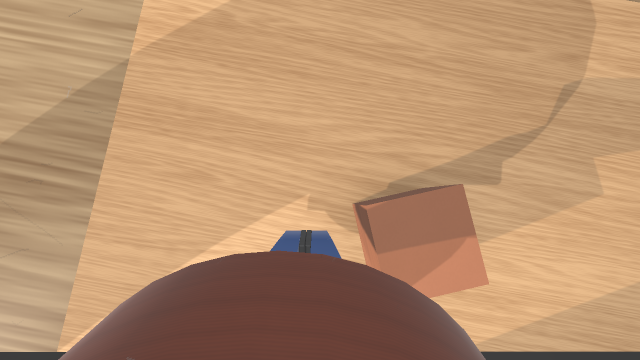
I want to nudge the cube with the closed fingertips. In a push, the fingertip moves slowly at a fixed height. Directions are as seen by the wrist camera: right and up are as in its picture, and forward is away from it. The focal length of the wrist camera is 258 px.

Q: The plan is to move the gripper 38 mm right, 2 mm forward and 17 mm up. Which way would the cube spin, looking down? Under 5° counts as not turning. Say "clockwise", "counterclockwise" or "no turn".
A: clockwise

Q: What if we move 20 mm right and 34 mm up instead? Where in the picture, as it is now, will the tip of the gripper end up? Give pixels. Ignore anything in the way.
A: (349, 161)

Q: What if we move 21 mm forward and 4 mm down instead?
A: (308, 234)

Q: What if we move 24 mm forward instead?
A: (308, 226)
